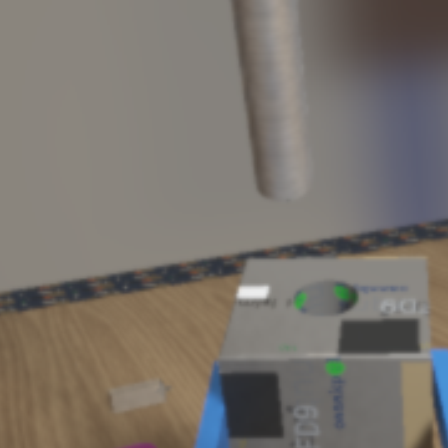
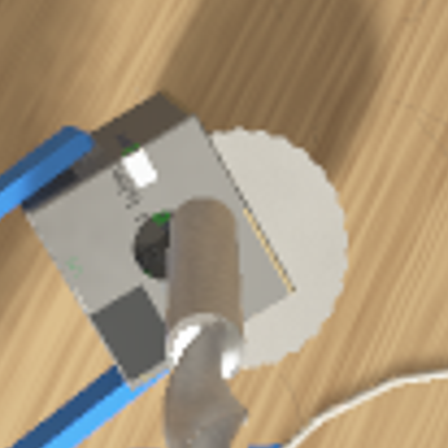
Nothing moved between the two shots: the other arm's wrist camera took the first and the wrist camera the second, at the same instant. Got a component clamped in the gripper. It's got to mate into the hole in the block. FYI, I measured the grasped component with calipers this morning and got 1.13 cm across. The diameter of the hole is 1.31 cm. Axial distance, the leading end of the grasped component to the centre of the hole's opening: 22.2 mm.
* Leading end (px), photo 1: (285, 186)
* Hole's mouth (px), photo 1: (325, 297)
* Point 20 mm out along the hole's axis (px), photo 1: (319, 208)
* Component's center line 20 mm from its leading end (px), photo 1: (275, 103)
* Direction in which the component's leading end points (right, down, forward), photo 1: [0.06, 0.80, 0.60]
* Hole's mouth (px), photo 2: (168, 246)
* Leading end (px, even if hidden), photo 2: (203, 226)
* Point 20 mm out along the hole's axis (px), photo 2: (192, 274)
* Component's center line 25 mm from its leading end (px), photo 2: (204, 286)
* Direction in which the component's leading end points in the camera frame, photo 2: [0.02, -0.28, 0.96]
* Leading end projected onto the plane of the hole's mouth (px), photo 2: (176, 197)
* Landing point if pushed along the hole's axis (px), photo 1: (293, 283)
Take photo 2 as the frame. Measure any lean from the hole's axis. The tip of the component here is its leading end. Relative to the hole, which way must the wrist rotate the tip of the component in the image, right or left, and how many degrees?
Left, 12.1 degrees
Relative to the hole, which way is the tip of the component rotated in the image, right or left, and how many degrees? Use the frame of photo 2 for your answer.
Right, 12.1 degrees
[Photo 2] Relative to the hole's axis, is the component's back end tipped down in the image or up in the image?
Down
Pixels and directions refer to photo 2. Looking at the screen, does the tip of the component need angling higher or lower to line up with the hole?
Lower
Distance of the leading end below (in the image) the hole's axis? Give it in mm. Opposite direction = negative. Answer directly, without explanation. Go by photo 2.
-8.8
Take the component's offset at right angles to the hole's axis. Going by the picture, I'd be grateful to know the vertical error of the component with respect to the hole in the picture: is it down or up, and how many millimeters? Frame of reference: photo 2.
Up, 8.8 mm
